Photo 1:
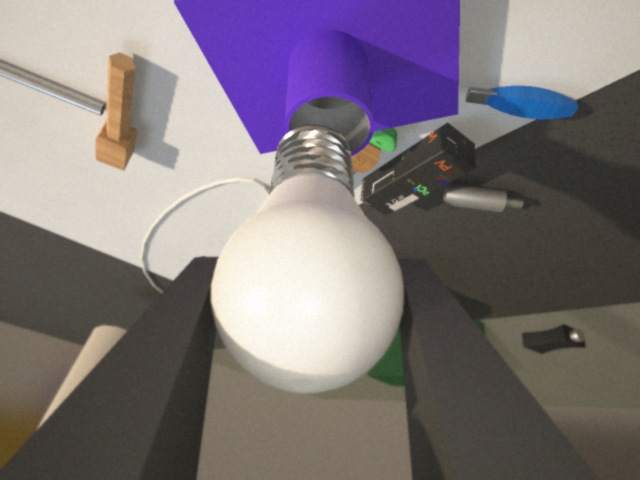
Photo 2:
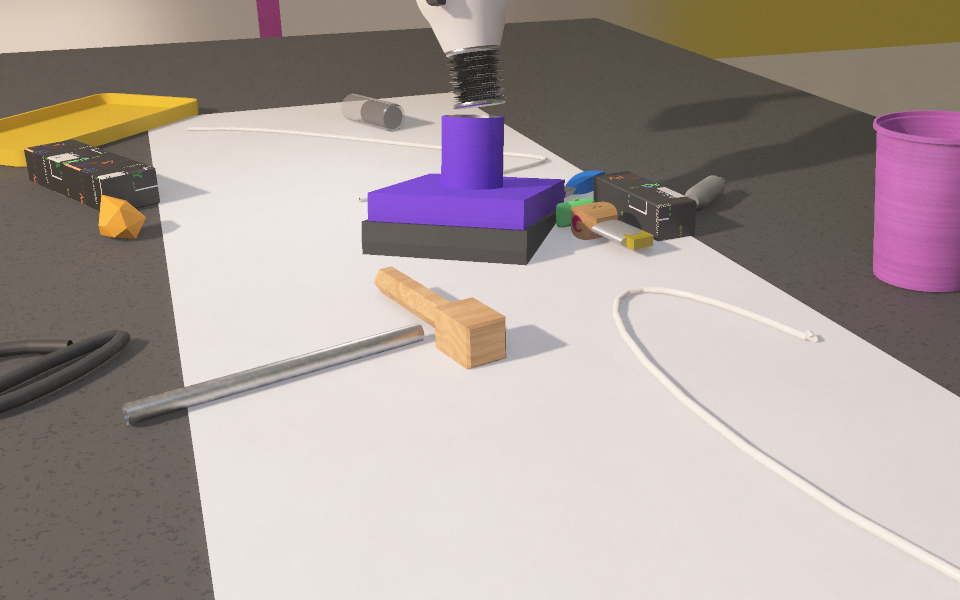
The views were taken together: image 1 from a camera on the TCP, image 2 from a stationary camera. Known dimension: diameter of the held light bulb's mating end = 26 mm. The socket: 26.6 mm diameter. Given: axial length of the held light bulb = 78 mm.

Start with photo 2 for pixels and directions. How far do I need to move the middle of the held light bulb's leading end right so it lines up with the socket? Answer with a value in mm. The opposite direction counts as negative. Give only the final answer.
-3
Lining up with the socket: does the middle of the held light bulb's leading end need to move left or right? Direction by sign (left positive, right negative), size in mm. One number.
3
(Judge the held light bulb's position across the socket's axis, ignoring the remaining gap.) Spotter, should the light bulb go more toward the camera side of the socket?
No
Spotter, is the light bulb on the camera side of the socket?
Yes
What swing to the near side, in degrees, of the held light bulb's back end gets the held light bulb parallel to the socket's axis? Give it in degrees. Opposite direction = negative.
4
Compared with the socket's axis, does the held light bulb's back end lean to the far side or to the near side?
Far side
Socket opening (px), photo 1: (329, 129)
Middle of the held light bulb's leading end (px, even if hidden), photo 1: (313, 155)
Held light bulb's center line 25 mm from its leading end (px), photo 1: (311, 207)
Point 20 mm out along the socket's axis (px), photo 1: (329, 176)
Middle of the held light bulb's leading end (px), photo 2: (479, 106)
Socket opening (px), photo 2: (473, 116)
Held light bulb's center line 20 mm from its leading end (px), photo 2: (474, 62)
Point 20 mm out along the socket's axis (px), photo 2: (473, 73)
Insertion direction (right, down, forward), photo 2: [-0.01, 0.98, 0.22]
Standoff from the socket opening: 5 mm
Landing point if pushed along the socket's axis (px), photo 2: (479, 117)
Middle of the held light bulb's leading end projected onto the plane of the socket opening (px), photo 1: (313, 144)
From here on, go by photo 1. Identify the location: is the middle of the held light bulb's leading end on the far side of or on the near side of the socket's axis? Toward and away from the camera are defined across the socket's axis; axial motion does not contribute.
Far side
